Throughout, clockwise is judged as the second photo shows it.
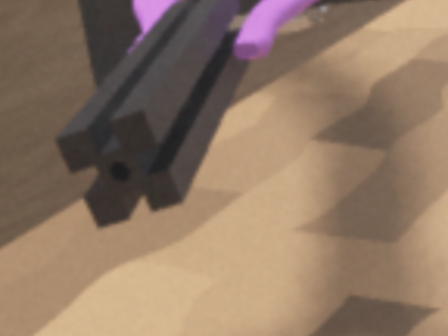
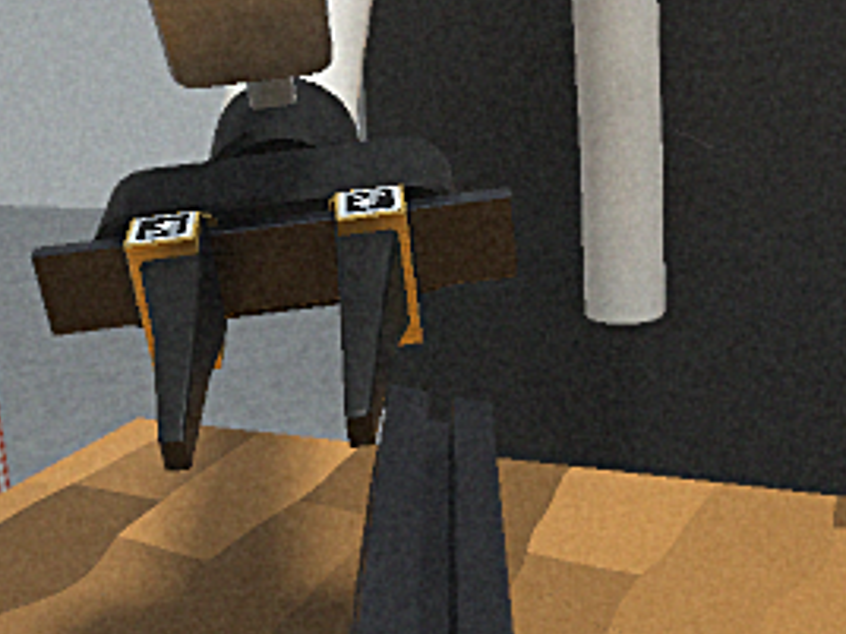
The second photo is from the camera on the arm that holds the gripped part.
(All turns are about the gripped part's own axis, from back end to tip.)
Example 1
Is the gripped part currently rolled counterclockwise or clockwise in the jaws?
Clockwise
